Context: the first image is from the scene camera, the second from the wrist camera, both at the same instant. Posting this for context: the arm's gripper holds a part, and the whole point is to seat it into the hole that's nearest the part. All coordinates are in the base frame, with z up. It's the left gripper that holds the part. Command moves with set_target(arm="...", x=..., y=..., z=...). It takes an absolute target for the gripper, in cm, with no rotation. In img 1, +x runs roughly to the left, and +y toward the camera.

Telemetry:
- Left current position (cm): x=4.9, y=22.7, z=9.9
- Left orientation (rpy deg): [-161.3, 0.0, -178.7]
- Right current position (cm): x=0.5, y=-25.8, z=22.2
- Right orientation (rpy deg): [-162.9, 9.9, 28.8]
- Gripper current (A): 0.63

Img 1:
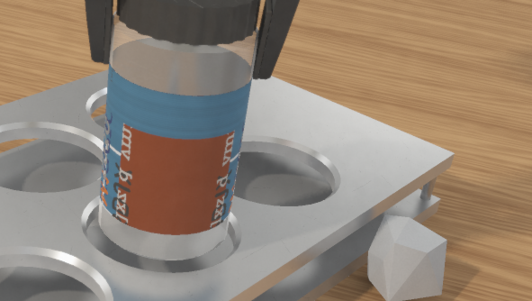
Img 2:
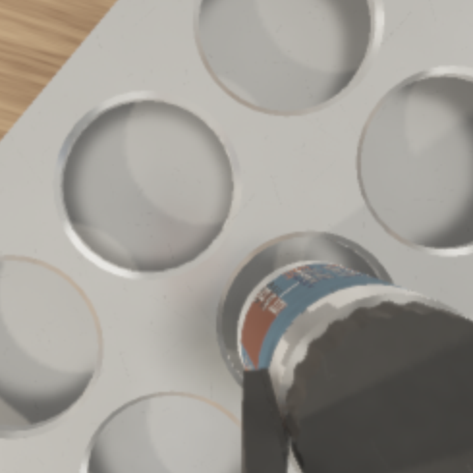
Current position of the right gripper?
x=0.5, y=-25.8, z=22.2
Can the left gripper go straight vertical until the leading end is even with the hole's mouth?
set_target(arm="left", x=4.9, y=22.7, z=9.7)
